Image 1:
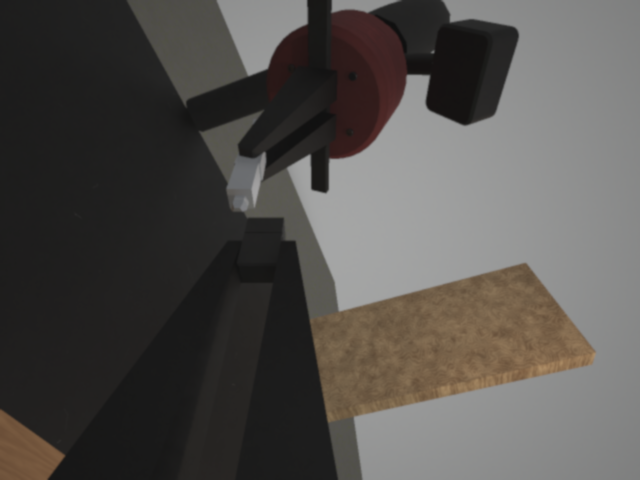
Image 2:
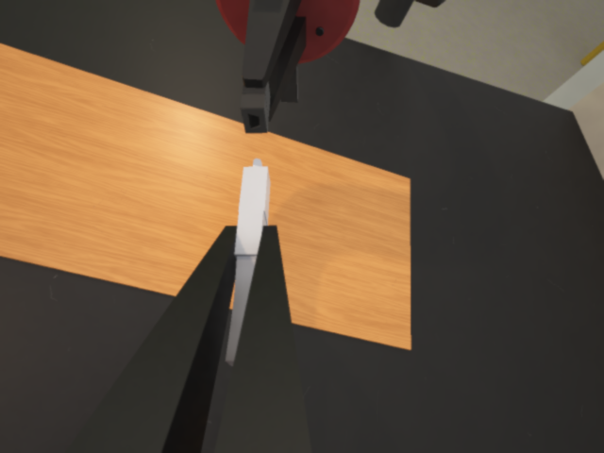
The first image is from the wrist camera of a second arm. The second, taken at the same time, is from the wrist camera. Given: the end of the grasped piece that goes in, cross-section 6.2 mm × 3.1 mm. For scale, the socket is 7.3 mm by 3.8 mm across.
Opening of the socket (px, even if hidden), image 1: (267, 226)
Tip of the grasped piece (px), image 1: (237, 209)
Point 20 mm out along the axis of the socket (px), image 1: (272, 195)
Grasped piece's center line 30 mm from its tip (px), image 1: (249, 169)
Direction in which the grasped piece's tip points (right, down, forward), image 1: [0.00, 0.66, -0.75]
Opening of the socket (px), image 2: (254, 121)
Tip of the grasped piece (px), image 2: (258, 161)
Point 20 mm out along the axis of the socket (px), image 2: (250, 159)
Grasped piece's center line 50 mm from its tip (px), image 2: (248, 274)
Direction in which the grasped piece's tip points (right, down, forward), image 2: [0.00, -0.85, 0.53]
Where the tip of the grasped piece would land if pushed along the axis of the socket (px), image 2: (260, 144)
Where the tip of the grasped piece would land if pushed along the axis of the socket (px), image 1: (232, 225)

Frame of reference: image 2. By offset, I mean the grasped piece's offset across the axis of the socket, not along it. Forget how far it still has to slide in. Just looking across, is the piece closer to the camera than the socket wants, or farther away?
farther away

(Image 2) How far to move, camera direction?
12.0 mm toward the camera.

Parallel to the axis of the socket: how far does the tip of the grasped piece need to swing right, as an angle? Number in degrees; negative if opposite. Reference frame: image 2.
0

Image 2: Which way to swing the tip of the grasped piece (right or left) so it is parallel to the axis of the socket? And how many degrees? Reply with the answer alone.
0°

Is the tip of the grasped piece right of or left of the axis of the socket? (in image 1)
Left
